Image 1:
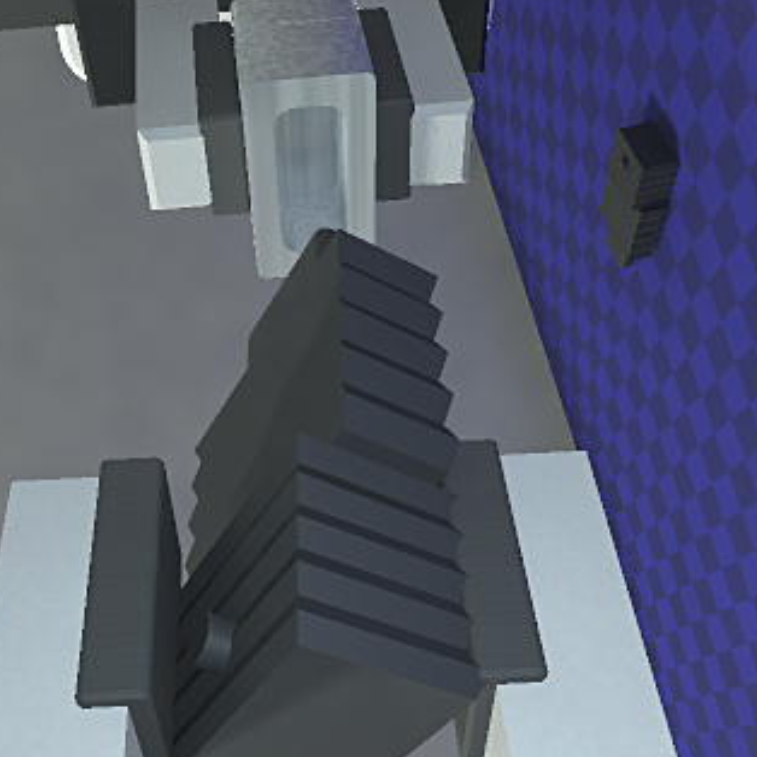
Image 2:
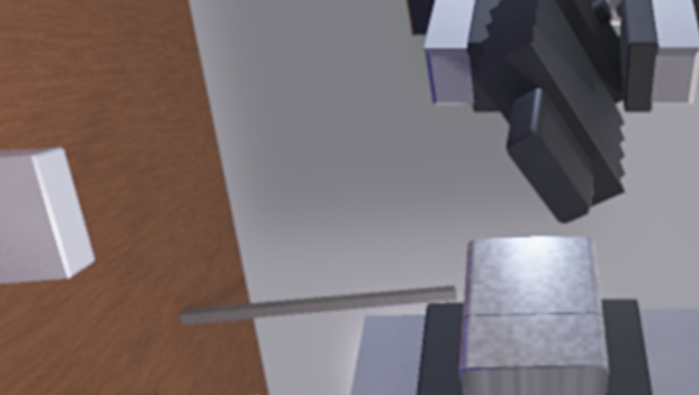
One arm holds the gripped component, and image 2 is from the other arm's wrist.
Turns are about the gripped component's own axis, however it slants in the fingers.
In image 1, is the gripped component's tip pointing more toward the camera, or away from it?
away
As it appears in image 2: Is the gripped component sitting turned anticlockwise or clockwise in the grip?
anticlockwise
